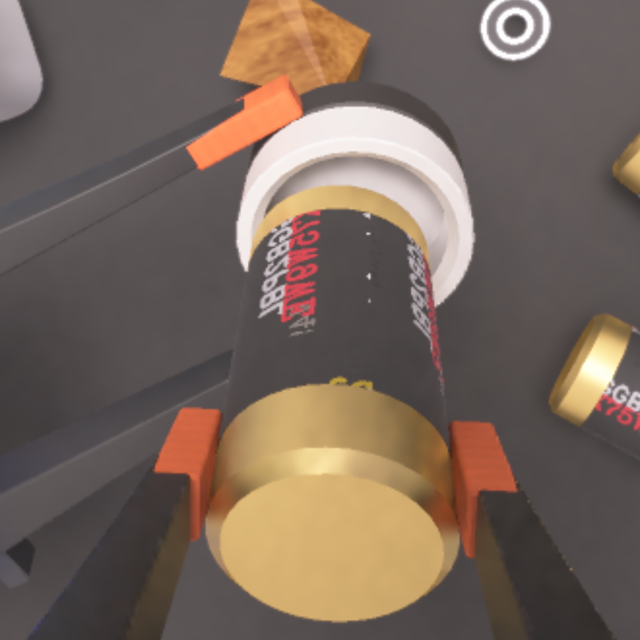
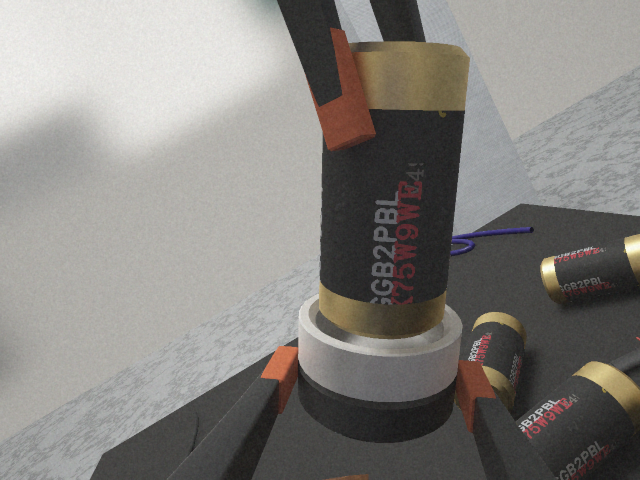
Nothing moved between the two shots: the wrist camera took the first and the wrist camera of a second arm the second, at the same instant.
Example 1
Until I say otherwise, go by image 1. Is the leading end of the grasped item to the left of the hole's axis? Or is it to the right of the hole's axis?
left
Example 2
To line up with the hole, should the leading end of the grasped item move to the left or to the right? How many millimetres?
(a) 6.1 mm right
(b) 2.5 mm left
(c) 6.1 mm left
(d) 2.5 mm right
d
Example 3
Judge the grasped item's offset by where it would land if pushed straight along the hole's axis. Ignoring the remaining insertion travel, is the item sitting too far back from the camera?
Yes.
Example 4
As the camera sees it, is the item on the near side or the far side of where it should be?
the far side
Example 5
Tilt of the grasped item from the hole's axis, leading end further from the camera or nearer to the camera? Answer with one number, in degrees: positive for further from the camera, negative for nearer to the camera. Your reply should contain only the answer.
0.0
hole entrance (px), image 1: [353, 242]
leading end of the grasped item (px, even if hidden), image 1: [338, 254]
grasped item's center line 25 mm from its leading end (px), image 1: [336, 348]
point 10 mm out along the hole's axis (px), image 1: [353, 276]
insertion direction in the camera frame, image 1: [0.09, -0.52, 0.85]
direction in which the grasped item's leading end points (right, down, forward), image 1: [0.09, -0.52, 0.85]
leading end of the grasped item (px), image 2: [380, 313]
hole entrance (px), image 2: [379, 314]
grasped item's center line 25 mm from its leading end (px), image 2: [386, 216]
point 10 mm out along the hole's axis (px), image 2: [381, 277]
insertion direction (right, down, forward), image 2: [-0.02, 0.96, 0.28]
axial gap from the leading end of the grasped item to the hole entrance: 1.5 mm
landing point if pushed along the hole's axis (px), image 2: [379, 319]
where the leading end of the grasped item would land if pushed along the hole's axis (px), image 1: [339, 249]
